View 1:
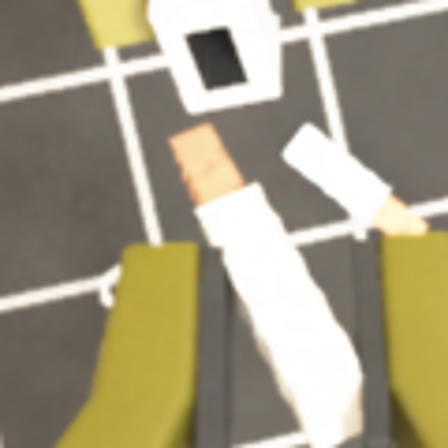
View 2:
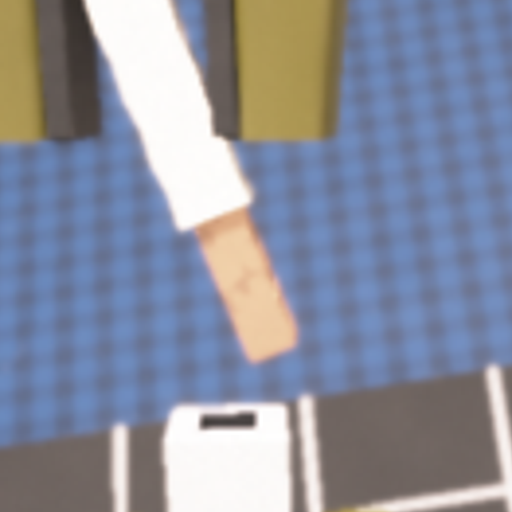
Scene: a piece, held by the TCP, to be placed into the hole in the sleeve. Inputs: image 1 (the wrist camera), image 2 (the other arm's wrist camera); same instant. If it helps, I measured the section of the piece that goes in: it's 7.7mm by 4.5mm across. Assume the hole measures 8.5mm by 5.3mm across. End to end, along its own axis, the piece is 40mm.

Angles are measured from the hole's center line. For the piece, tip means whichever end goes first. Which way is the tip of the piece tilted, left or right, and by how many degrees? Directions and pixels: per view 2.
Right, 20.3 degrees

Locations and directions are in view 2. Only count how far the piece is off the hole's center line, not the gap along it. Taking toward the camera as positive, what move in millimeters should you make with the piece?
8.3 mm

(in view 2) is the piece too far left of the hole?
no
